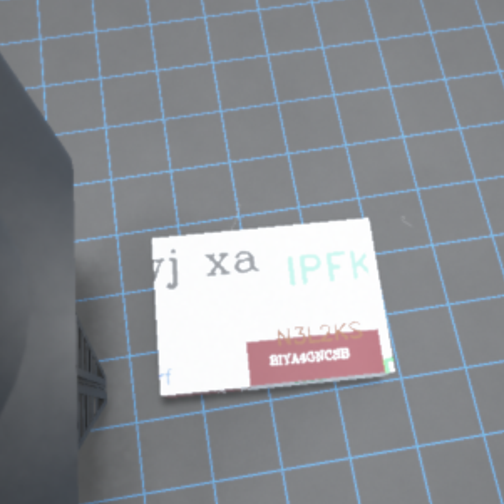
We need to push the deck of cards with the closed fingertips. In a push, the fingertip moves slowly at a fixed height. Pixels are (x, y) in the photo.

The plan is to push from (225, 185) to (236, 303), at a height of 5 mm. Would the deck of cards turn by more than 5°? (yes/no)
yes
